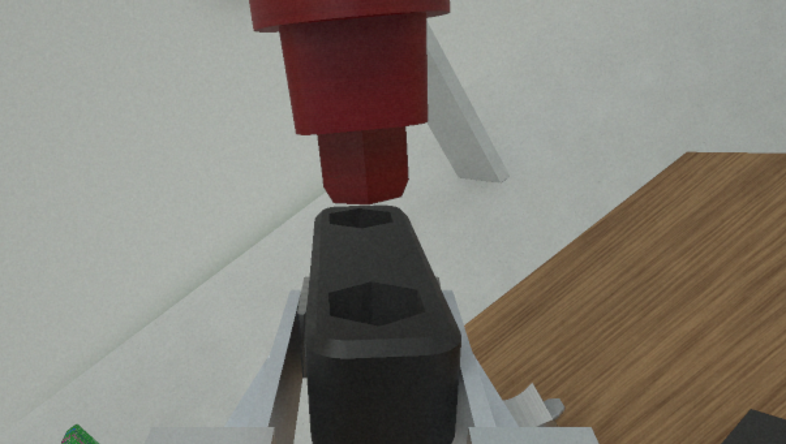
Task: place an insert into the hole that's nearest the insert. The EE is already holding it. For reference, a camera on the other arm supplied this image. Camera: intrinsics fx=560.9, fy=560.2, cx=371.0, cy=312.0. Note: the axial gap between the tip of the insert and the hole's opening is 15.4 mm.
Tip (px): (367, 195)
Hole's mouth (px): (375, 302)
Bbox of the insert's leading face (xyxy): [333, 186, 401, 205]
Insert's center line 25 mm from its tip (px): (353, 41)
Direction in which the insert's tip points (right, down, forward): [0.08, 0.90, 0.43]
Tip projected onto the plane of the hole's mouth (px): (367, 274)
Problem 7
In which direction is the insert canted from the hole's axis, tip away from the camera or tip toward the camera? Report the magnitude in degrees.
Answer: 0 degrees
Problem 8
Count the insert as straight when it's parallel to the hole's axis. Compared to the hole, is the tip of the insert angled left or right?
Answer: Right.
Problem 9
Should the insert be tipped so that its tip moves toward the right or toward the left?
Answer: Its tip should move toward the left.
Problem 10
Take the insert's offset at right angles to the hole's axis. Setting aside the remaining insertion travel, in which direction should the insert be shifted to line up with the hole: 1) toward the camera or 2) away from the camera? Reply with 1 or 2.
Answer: 1
